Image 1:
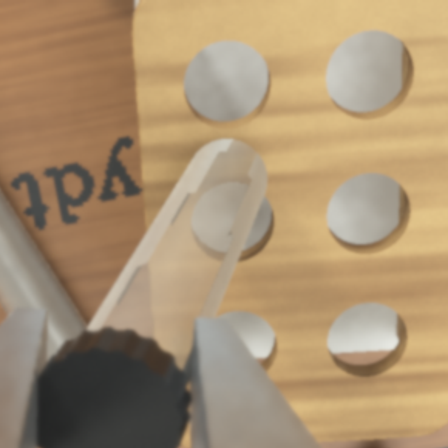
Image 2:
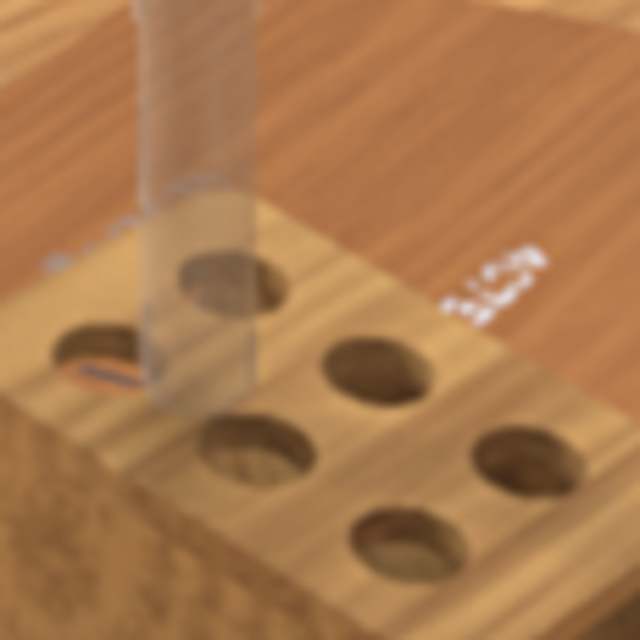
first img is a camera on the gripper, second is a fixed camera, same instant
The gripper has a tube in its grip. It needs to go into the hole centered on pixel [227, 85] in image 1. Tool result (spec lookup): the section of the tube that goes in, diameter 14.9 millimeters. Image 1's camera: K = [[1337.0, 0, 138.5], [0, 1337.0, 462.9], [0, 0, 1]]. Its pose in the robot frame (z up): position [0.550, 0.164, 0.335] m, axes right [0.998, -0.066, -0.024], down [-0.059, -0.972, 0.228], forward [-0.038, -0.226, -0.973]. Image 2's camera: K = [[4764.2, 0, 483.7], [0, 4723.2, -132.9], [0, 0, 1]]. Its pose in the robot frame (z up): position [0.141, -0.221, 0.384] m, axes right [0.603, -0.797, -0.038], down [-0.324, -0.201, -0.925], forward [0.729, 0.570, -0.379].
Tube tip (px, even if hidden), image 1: [228, 177]
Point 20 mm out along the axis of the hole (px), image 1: [233, 109]
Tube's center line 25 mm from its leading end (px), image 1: [208, 216]
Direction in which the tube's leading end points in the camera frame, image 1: [0.19, -0.45, 0.87]
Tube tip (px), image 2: [199, 383]
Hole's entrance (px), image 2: [110, 358]
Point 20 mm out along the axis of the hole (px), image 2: [127, 240]
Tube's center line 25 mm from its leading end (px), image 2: [198, 249]
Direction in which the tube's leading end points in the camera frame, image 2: [-0.03, 0.78, 0.63]
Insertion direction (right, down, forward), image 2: [-0.16, 0.85, 0.51]
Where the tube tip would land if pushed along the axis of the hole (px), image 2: [193, 415]
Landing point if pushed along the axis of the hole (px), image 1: [226, 169]

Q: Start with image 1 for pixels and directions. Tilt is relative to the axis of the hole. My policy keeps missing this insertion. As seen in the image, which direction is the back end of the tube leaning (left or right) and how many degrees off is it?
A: Left, 11 degrees

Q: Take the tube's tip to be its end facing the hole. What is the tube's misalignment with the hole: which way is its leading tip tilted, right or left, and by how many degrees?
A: Right, 11 degrees

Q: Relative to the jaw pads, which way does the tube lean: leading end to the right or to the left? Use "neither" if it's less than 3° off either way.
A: Right

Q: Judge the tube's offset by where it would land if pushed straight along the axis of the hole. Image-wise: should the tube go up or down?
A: Up

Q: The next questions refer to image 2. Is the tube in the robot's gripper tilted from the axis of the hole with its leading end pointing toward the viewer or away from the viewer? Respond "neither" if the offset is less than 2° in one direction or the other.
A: Away

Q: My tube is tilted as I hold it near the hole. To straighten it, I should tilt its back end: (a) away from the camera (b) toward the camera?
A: a

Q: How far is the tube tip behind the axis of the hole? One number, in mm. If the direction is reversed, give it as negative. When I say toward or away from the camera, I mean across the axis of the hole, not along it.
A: -10

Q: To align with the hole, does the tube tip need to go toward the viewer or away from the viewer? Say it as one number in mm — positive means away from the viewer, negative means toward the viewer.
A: 10
